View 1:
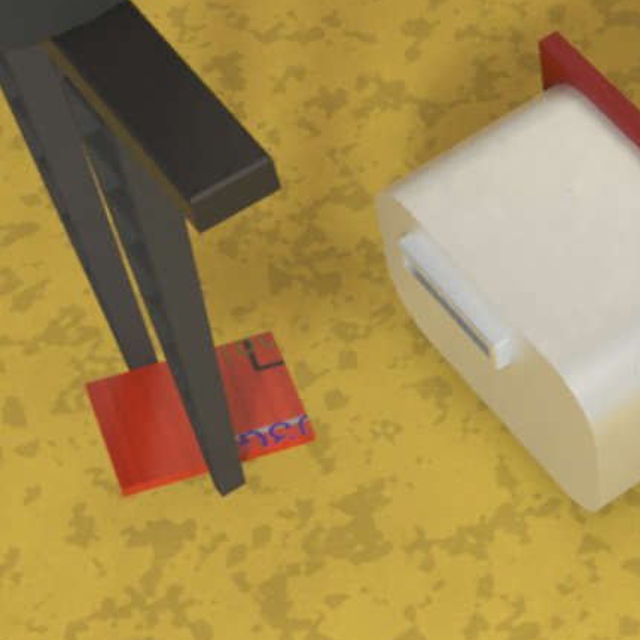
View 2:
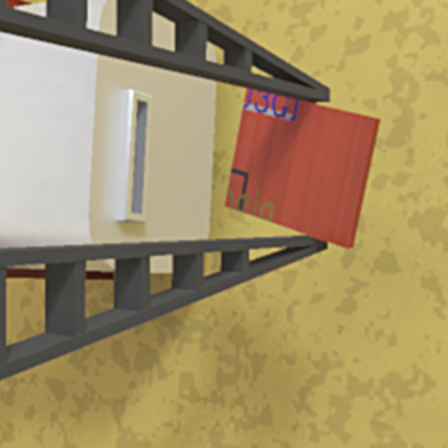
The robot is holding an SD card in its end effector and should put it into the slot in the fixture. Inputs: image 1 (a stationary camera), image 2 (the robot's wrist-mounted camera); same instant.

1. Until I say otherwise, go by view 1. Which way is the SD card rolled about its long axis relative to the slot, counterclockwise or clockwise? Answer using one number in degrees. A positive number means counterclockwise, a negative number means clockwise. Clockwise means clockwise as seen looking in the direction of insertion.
5
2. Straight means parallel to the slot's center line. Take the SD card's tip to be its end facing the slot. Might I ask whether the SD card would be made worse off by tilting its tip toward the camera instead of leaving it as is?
Yes
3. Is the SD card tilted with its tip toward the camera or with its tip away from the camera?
It's tilted 4° with its tip toward the camera.
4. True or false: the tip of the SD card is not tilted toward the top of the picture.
True
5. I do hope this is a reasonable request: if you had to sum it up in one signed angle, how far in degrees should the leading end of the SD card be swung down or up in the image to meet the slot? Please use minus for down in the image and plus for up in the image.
+16°
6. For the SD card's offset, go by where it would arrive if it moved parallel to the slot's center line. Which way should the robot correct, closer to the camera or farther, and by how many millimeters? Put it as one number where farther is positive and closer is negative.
+3.6 mm
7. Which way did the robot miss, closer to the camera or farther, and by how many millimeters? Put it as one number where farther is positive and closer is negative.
-3.6 mm
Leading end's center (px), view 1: [293, 384]
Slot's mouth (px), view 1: [445, 306]
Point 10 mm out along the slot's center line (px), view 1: [397, 336]
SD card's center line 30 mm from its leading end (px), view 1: [115, 436]
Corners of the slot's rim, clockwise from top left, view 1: [402, 253], [488, 347], [490, 359], [404, 265]
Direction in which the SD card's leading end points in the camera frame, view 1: [0.93, -0.27, 0.23]
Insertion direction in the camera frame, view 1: [0.80, -0.51, 0.30]
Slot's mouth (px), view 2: [139, 156]
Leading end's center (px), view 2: [238, 147]
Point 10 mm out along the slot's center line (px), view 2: [174, 155]
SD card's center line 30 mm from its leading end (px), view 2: [355, 181]
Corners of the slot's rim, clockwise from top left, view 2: [137, 98], [148, 102], [142, 214], [131, 212]
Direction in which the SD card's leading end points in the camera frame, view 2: [-0.81, -0.26, 0.52]
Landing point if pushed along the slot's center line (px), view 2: [125, 153]
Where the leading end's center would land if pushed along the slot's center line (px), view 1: [443, 291]
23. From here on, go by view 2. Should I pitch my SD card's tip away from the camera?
No.
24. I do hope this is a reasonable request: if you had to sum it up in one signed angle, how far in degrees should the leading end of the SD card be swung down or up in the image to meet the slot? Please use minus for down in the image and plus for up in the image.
-14°
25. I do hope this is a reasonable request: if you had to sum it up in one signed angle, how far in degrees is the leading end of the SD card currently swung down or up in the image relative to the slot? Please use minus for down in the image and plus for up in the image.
+14°
